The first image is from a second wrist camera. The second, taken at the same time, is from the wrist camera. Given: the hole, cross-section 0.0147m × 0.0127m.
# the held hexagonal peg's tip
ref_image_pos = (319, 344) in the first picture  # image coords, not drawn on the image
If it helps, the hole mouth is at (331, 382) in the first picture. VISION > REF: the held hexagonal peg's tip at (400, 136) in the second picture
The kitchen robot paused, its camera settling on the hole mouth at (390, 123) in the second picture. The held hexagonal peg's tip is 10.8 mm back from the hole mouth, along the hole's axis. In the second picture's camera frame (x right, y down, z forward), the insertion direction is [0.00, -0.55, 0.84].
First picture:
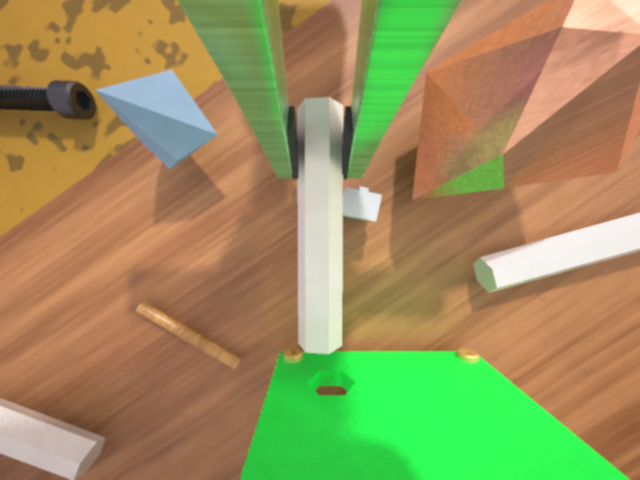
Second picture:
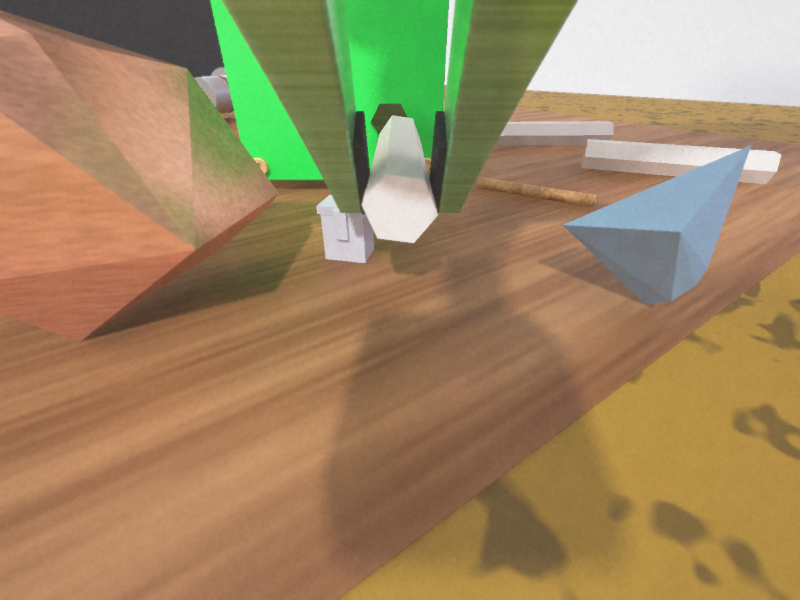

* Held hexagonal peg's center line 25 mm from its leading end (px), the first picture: (319, 265)
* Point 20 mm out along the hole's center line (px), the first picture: (331, 318)
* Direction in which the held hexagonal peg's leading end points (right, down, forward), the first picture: [0.00, 1.00, 0.05]
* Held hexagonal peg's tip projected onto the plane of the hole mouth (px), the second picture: (400, 130)
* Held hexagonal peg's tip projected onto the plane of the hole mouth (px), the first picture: (319, 377)
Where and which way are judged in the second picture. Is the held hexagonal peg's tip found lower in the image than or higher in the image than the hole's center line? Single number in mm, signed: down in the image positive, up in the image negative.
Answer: +2.5
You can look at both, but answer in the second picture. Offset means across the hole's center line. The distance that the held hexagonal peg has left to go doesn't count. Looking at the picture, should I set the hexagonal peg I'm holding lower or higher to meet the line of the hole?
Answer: higher
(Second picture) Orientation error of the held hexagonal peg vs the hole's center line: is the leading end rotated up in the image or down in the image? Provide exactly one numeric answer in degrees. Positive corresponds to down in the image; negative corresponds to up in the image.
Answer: 0
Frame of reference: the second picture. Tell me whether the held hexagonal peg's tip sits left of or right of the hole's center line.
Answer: Right
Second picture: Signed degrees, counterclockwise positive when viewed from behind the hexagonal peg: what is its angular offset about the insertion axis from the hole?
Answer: -8
